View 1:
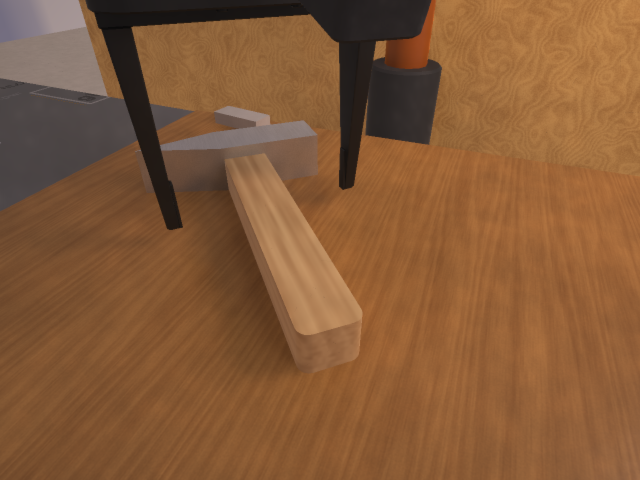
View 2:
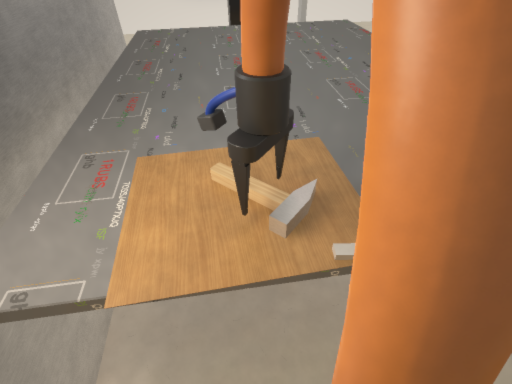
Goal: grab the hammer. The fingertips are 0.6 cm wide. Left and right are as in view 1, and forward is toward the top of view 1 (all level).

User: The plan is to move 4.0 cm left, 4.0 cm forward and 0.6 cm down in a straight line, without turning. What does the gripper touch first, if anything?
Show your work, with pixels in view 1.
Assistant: Path of the gripper's tip: [266, 205] to [216, 183]
Height above the table: 1.1 cm to 0.6 cm
After 4.4 cm, a finger hits the hammer at [304, 136].
Answer: The hammer
